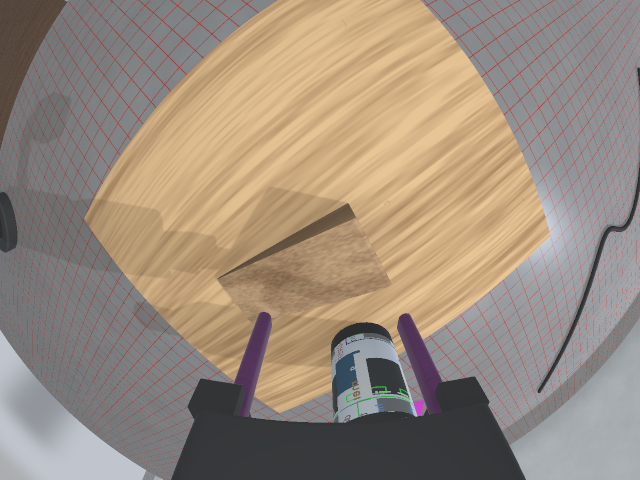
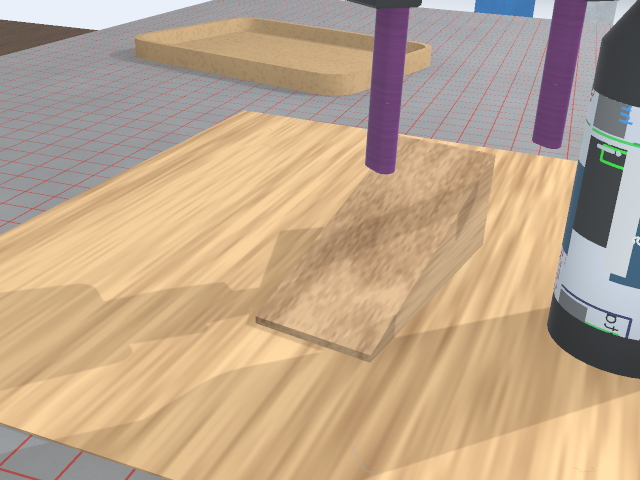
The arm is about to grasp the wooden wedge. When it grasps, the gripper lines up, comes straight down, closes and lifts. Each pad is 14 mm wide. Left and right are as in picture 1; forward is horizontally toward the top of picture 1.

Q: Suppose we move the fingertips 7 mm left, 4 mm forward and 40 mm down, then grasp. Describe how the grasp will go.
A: A finger hits the wooden wedge on the way in.
